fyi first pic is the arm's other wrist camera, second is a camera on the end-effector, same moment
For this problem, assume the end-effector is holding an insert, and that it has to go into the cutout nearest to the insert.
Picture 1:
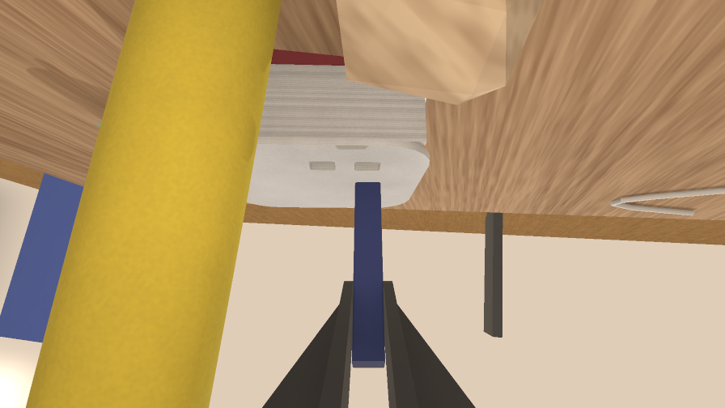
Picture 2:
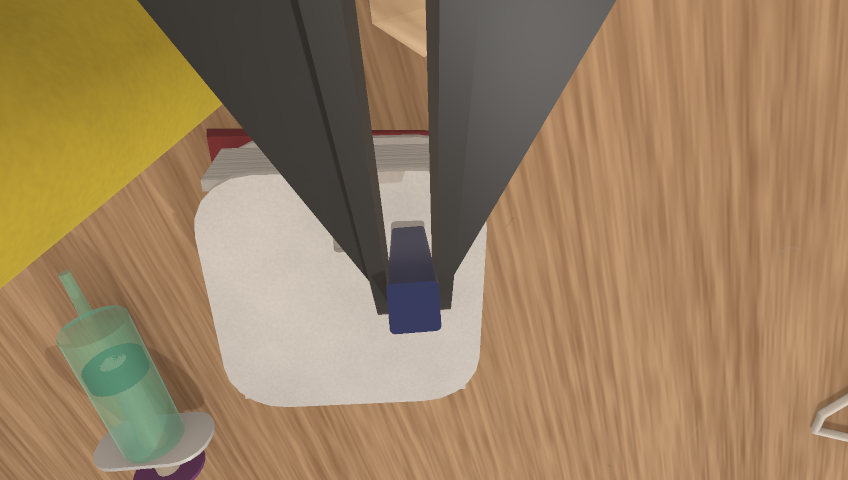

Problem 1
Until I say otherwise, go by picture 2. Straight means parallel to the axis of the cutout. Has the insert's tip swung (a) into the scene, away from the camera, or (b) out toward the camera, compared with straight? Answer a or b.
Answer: a
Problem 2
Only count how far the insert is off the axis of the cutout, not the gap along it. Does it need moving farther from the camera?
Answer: Yes.
